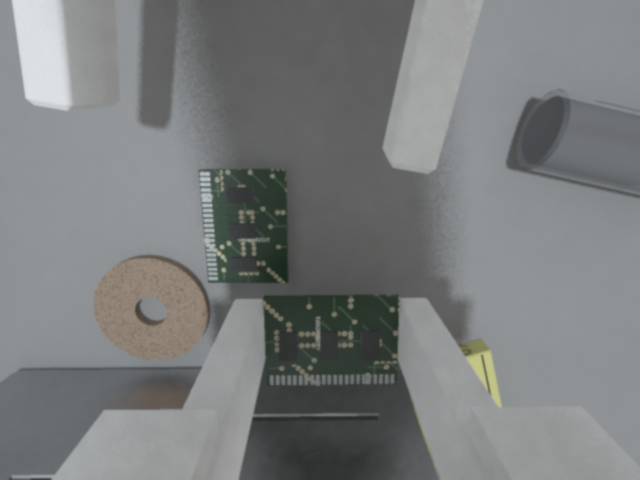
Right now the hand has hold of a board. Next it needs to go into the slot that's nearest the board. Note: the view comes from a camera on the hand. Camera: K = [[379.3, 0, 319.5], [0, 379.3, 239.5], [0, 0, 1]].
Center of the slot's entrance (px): [315, 417]
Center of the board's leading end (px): [331, 384]
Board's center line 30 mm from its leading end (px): [331, 302]
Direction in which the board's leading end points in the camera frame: [0.01, 0.98, 0.19]
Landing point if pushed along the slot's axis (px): [331, 418]
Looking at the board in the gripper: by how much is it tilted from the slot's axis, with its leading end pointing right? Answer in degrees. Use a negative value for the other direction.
0
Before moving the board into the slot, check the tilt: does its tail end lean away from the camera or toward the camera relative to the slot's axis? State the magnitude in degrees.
Away, 5 degrees
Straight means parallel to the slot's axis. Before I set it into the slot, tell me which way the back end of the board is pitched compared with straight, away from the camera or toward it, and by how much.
Away from the camera by 5°
